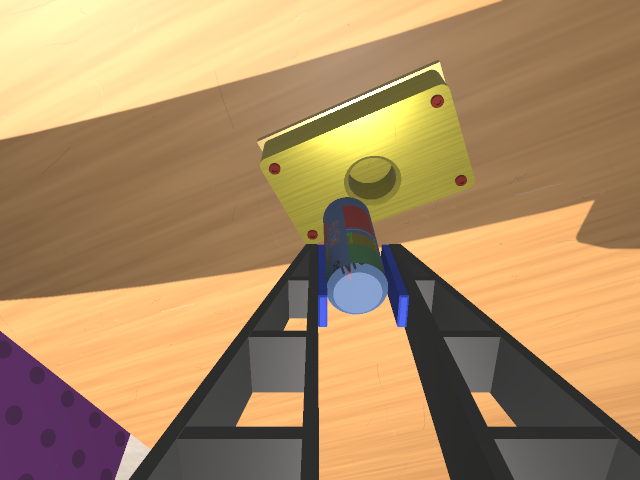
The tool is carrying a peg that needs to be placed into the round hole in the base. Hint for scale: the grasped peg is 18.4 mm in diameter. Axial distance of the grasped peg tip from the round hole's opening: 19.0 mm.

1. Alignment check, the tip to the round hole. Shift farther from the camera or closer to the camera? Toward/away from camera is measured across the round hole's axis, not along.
closer
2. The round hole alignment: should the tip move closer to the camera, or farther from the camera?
closer
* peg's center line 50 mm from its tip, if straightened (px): (354, 308)
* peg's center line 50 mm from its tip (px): (356, 287)
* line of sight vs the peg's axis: 25°
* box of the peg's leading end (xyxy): [328, 199, 364, 232]
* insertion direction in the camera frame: [0.00, -0.61, 0.79]
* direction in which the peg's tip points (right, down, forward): [-0.01, -0.47, 0.88]
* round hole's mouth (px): (372, 181)
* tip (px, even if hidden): (346, 216)
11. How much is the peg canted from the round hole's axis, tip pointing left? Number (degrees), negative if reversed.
2
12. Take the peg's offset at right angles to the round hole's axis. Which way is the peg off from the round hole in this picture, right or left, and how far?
Left, 12.6 mm
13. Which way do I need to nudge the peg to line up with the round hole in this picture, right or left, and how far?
Right, 12.6 mm
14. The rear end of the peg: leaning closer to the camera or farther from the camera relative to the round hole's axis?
closer
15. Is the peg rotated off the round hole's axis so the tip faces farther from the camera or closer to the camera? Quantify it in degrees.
farther, 9°
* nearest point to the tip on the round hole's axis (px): (377, 206)
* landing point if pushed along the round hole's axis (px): (344, 191)
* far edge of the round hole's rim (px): (374, 201)
